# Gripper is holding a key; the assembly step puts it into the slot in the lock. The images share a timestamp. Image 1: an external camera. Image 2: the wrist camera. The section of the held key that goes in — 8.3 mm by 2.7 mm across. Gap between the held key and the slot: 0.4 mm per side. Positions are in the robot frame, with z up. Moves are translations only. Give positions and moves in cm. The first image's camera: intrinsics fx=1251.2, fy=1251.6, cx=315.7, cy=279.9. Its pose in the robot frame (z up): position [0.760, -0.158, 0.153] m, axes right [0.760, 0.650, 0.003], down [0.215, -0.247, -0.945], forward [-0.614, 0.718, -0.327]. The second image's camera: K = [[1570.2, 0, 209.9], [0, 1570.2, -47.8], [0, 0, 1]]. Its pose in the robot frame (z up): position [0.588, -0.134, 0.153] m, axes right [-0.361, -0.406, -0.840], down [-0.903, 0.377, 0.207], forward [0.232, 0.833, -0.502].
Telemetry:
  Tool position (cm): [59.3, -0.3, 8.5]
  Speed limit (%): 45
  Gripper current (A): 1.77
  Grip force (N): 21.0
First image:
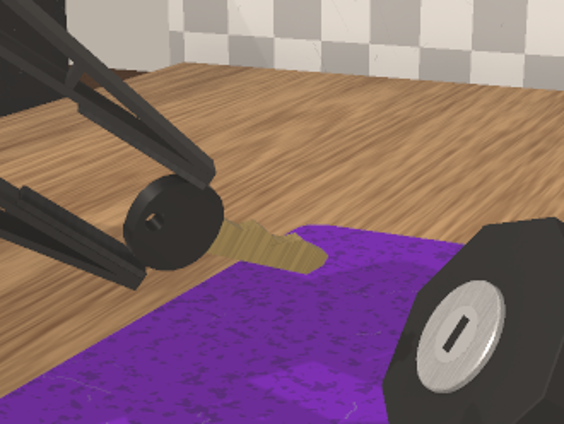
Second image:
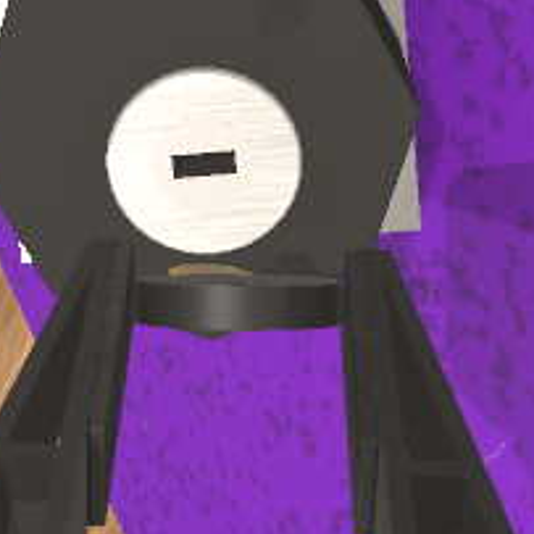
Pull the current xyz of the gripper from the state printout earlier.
[59.3, -0.3, 8.5]
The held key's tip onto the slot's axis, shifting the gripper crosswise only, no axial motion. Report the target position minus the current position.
[-0.1, 0.1, 0.0]
